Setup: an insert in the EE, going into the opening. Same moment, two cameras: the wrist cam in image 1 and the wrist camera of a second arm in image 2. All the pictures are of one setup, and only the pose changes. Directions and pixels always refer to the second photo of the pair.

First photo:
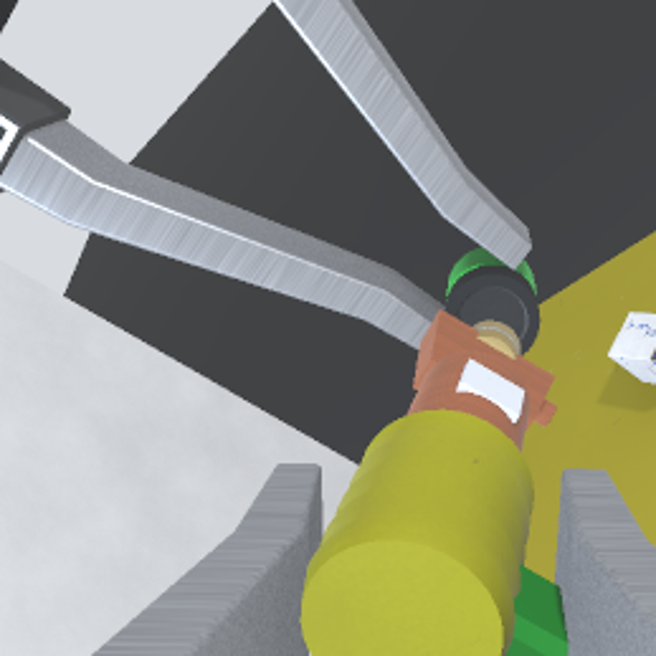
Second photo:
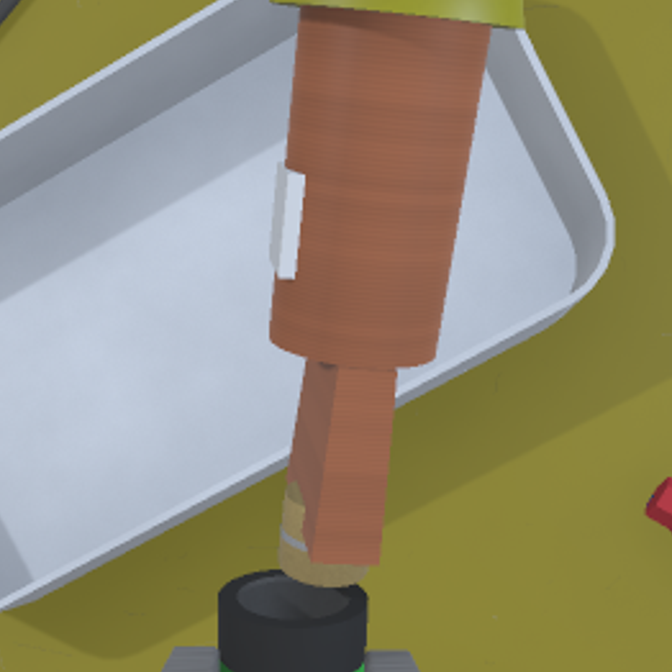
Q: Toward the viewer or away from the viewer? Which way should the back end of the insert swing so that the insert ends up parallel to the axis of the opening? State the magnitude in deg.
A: away, 4 degrees

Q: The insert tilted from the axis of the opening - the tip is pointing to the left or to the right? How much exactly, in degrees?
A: left, 5 degrees

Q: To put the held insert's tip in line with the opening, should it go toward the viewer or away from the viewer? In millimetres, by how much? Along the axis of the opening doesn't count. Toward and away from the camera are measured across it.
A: toward, 2.6 mm

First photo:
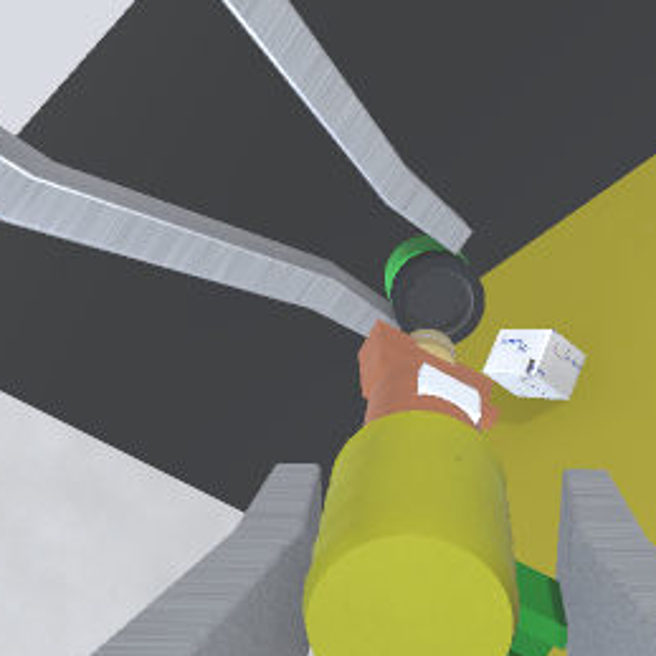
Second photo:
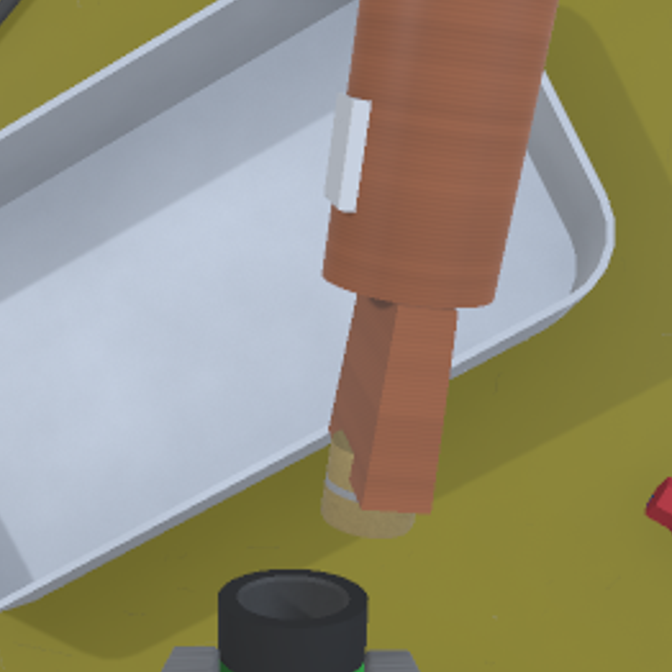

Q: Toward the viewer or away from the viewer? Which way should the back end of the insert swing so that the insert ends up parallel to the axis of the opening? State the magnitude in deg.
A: away, 5 degrees

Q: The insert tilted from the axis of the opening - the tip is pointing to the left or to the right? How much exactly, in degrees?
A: left, 6 degrees

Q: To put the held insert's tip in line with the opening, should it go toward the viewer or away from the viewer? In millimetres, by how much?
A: toward, 2.2 mm

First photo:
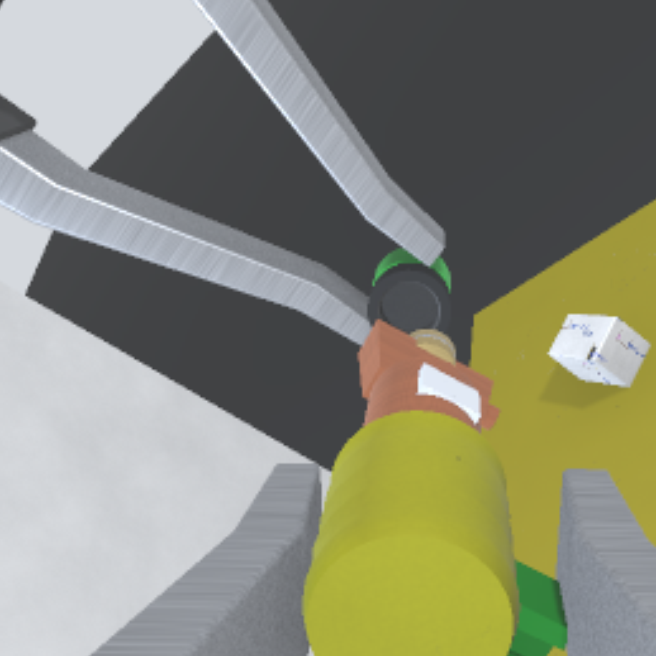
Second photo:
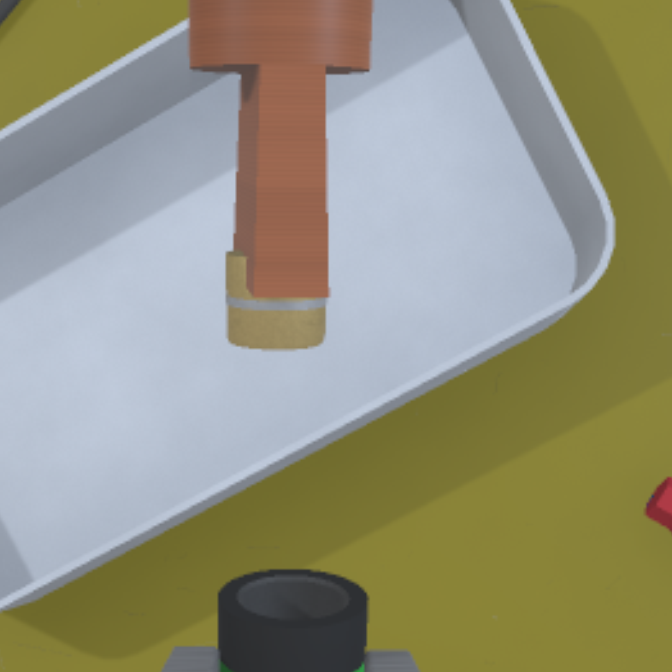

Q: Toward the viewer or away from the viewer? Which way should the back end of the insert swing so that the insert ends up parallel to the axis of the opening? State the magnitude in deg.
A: 0 degrees

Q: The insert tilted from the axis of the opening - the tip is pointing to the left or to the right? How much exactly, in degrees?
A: 0 degrees

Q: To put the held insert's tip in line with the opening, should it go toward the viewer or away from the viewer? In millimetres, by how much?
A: toward, 3.6 mm

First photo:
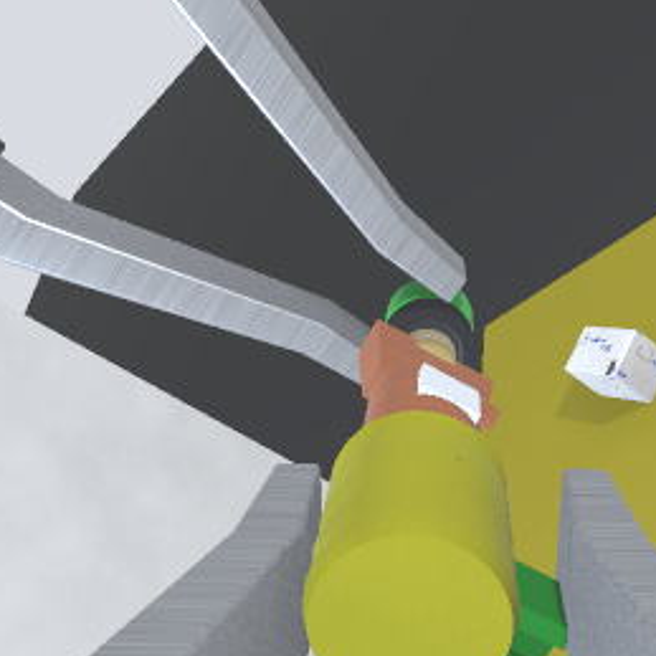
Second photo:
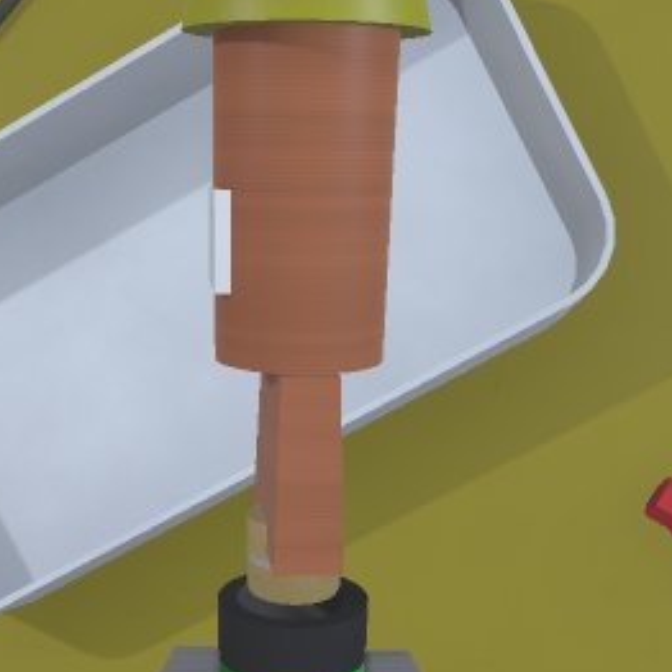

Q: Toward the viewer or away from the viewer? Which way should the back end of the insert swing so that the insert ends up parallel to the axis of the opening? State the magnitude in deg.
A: 0 degrees

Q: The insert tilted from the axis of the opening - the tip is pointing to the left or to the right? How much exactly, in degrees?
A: 0 degrees

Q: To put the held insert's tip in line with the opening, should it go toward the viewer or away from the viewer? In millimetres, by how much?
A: 0.0 mm

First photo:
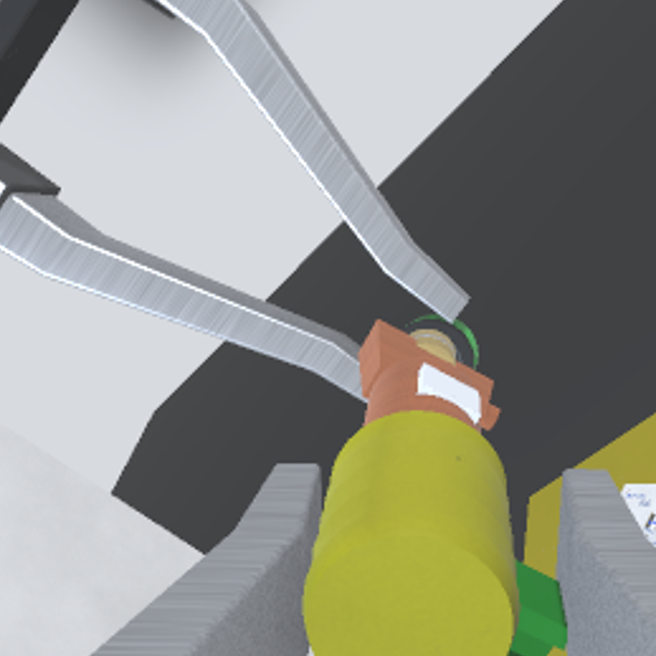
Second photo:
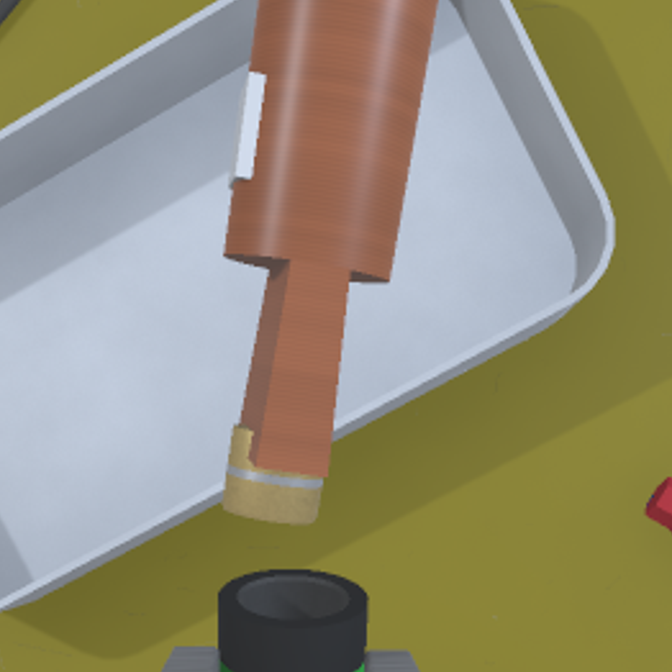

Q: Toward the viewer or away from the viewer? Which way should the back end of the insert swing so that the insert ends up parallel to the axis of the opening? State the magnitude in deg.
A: toward, 10 degrees

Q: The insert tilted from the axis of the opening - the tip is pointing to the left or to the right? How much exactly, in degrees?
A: left, 8 degrees

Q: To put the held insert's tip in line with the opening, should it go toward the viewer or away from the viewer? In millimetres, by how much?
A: away, 1.4 mm

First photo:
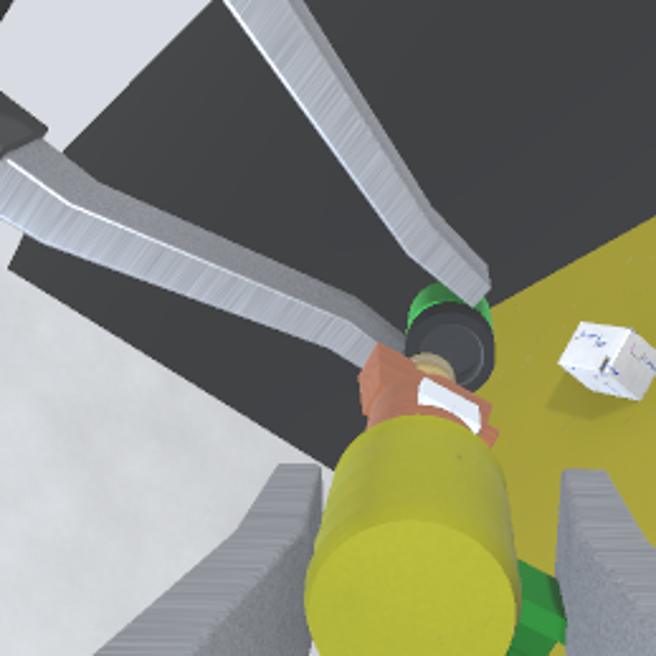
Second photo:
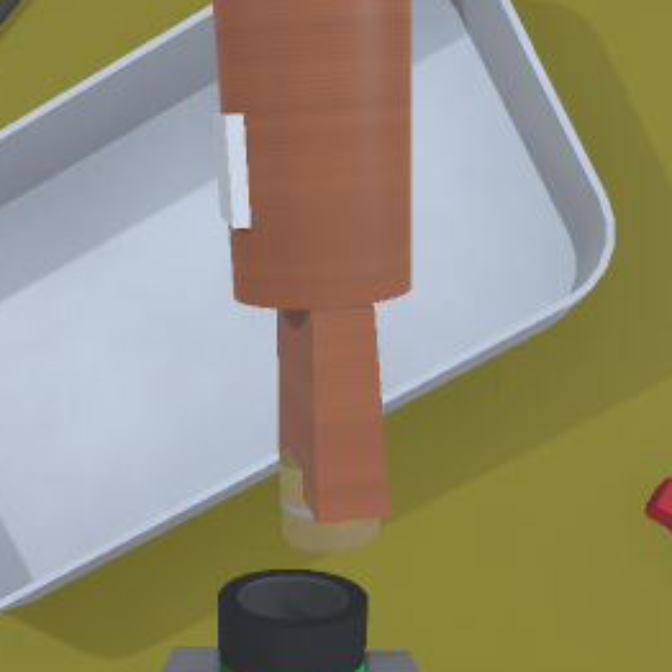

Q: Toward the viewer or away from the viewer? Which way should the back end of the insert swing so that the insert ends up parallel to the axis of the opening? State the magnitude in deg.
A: away, 3 degrees

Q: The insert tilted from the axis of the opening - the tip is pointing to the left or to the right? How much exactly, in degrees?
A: right, 4 degrees

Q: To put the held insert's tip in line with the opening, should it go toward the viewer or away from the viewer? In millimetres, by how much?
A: away, 2.2 mm
